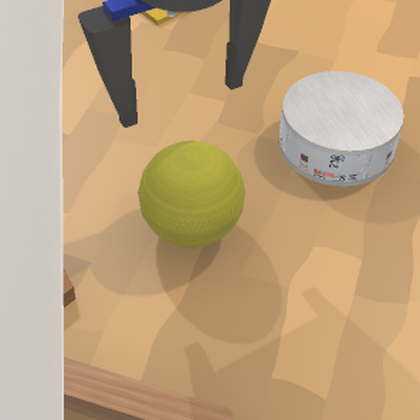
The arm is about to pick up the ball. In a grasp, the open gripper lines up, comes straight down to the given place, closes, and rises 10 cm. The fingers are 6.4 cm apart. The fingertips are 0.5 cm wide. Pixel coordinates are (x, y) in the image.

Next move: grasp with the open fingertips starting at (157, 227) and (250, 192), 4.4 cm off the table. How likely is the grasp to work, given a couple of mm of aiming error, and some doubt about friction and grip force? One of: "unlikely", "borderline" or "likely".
borderline
